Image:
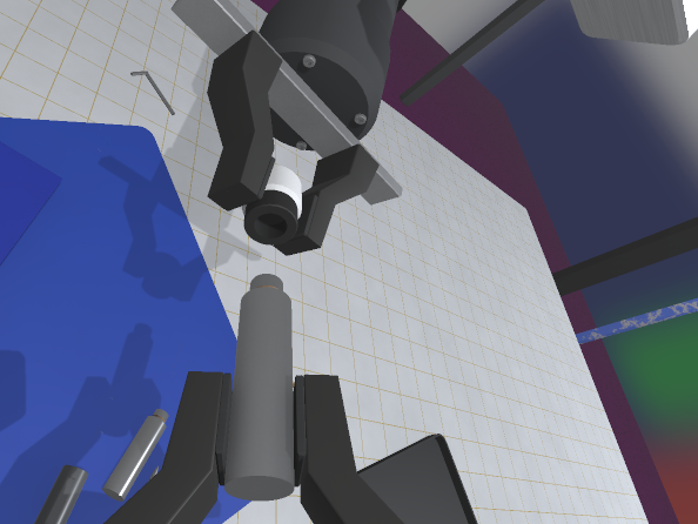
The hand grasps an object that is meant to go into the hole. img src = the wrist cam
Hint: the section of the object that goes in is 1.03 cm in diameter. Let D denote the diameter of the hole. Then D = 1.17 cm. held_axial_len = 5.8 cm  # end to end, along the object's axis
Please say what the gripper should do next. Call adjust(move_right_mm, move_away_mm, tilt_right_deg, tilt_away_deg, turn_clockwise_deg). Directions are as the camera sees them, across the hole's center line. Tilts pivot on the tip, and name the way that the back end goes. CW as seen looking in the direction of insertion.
adjust(0.0, 0.1, -1, -1, 0)
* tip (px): (266, 284)
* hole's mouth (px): (270, 226)
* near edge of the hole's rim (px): (271, 213)
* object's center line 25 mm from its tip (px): (264, 354)
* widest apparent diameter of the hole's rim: 33 px
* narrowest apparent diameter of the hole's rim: 25 px
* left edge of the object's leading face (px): (251, 283)
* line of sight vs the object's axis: 49 degrees
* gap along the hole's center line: 27.6 mm
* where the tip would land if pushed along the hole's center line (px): (270, 226)
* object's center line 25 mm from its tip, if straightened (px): (262, 353)
